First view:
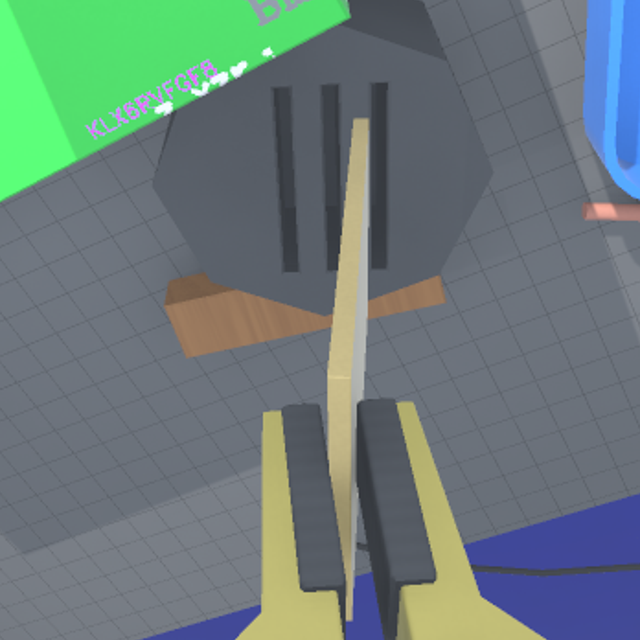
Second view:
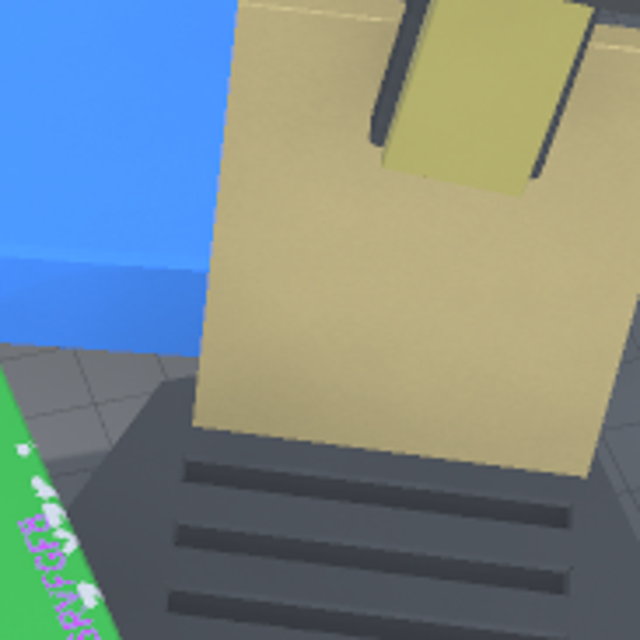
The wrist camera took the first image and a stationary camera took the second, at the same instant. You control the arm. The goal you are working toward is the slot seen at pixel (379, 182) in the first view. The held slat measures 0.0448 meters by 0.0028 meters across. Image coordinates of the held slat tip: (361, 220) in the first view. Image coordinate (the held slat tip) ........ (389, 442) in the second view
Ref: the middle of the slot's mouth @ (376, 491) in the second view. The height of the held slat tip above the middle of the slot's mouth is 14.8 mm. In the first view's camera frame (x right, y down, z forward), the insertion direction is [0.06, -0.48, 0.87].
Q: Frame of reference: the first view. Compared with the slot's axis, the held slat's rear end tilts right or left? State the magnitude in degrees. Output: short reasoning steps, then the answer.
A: Tip at (361, 220)
50 mm back along its center line: (348, 392)
If it were straight, that would be at (383, 394)
The difference has a component of 33.6 px left
At about 6.64 px/mm, that's 33.6 / 6.64 = 5.1 mm
Its rear end leans asin(5.1 / 50) = 6° that way, so its tip points right
So: Left, 6°
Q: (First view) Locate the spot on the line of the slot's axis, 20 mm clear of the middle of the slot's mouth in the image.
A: (388, 233)
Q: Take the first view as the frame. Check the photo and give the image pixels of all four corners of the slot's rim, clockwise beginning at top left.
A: (371, 84), (387, 83), (386, 270), (371, 271)
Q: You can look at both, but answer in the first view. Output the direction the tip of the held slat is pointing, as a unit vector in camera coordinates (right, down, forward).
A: [0.16, -0.48, 0.86]
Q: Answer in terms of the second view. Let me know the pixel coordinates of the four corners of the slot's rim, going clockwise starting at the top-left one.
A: (187, 457), (569, 504), (568, 526), (184, 478)
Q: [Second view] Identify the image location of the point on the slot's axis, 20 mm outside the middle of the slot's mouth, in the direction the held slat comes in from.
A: (396, 380)
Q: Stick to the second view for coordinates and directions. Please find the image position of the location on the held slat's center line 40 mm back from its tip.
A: (431, 226)
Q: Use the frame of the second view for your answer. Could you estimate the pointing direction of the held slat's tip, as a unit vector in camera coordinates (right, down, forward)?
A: [0.01, 0.52, 0.85]
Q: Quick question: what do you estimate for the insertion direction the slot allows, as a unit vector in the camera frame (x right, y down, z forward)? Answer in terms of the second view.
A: [-0.01, 0.61, 0.80]
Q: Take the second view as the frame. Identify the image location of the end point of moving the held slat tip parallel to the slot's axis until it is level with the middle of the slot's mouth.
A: (374, 523)
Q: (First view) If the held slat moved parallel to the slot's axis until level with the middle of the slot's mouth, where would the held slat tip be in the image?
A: (356, 183)
